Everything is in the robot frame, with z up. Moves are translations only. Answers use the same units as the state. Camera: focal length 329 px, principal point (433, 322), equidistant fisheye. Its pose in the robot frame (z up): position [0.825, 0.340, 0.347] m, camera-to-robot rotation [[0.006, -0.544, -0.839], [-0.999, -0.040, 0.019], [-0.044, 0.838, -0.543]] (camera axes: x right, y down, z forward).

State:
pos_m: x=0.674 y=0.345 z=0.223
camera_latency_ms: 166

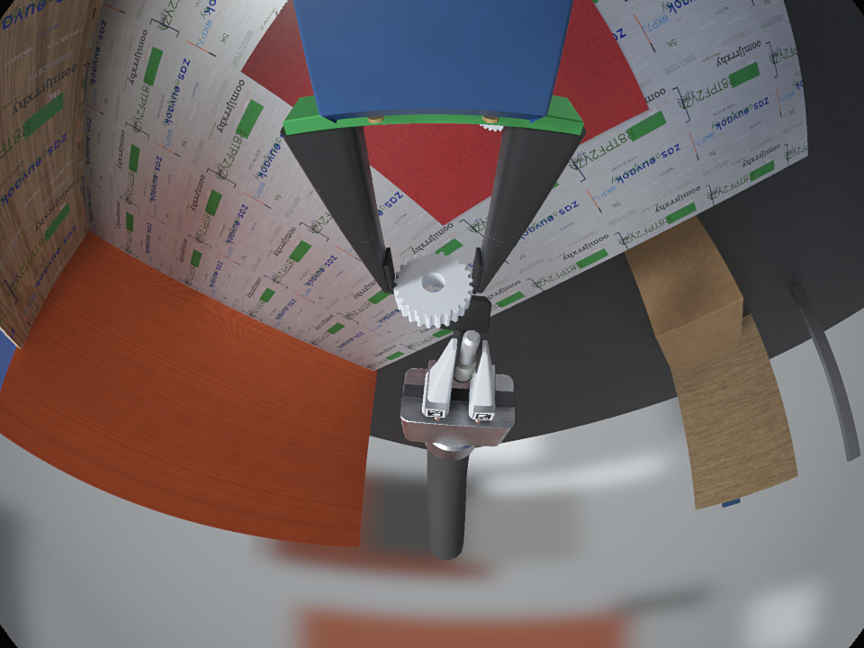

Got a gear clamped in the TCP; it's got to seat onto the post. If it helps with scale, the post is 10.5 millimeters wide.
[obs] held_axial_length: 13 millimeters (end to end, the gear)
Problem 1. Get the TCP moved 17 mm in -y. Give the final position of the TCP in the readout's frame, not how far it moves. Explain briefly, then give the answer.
Now at x=0.674 y=0.345 z=0.223
Move by x=0.000 y=-0.017 z=0.000
x: 0.674 + 0.000 = 0.674
y: 0.345 - 0.017 = 0.328
z: 0.223 + 0.000 = 0.223
=> x=0.674 y=0.328 z=0.223

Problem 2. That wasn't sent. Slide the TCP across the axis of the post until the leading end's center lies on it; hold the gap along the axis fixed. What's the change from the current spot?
x=-0.003 y=-0.024 z=0.024

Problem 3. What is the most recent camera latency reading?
166 ms
